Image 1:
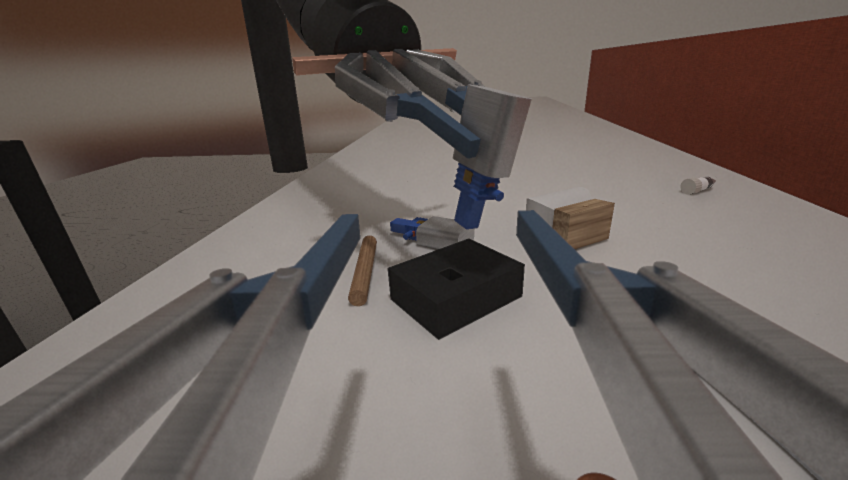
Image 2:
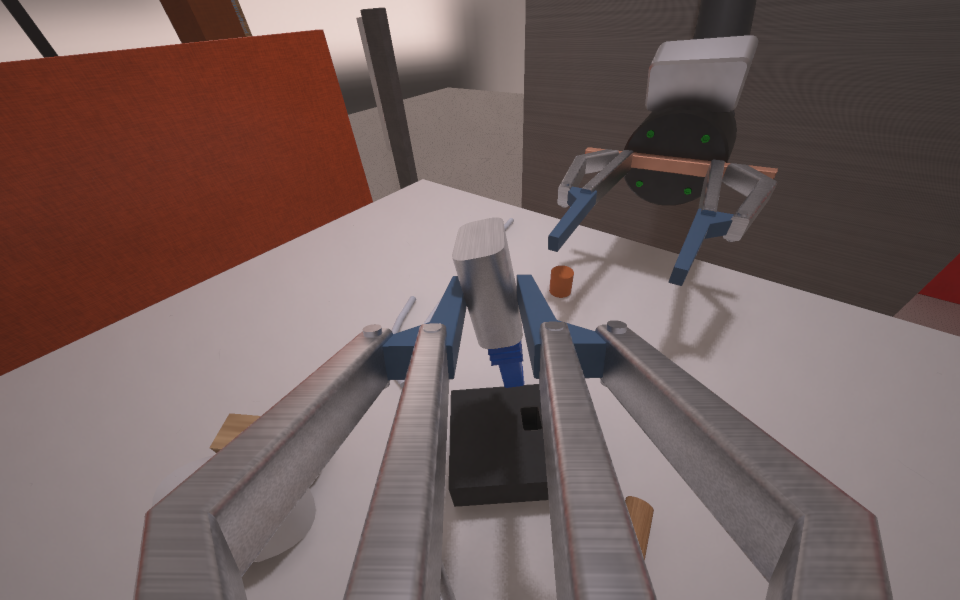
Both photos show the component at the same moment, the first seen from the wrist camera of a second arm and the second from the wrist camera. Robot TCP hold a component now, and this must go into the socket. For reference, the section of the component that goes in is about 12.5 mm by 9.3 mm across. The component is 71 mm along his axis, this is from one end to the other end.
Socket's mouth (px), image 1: [450, 273]
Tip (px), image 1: [466, 224]
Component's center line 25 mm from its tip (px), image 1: [476, 182]
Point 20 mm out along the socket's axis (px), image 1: [450, 243]
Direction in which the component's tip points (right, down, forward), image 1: [-0.17, 0.88, 0.44]
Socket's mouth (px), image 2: [531, 417]
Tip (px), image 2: [513, 377]
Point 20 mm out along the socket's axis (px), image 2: [532, 396]
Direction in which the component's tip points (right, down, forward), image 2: [0.23, 0.82, 0.53]
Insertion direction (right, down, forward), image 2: [0.06, 0.75, 0.66]
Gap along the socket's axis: 31 mm
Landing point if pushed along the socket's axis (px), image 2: [513, 412]
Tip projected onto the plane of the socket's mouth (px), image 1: [466, 271]
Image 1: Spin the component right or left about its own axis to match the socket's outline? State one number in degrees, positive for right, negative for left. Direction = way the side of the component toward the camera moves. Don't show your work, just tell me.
4
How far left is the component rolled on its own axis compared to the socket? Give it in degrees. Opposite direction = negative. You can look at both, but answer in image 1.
4
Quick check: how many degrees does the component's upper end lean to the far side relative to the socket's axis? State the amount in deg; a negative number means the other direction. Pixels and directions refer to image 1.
-1
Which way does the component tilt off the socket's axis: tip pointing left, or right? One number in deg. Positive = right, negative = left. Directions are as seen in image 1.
-13
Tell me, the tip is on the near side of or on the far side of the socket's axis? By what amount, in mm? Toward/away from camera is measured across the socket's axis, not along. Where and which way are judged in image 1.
Far side, 2 mm
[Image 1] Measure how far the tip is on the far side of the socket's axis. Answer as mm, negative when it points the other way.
2
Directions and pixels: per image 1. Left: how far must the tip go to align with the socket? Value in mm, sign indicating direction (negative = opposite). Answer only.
9
